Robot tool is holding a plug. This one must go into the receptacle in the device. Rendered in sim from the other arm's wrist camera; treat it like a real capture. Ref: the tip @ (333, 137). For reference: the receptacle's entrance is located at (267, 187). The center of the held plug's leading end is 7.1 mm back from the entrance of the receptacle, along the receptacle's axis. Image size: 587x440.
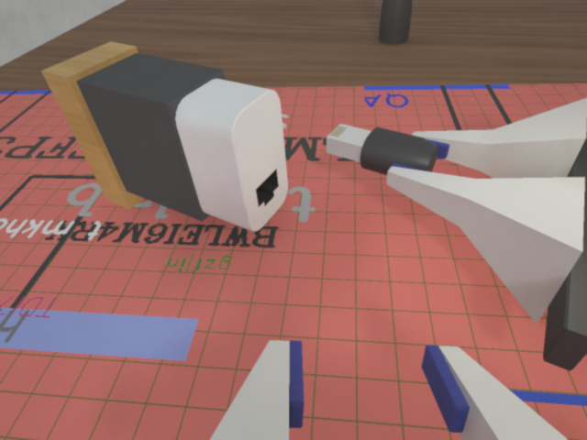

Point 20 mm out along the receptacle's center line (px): (319, 204)
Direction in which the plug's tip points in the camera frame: [-0.85, -0.32, 0.42]
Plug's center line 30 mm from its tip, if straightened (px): (409, 156)
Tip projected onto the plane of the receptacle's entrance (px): (316, 133)

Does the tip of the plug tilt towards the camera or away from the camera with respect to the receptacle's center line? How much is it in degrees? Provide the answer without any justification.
Away, 1 degree

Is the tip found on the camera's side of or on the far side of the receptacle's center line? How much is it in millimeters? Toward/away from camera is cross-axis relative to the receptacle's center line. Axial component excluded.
Far side, 26.8 mm

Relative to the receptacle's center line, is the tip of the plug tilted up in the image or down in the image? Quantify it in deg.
Up, 1 degree
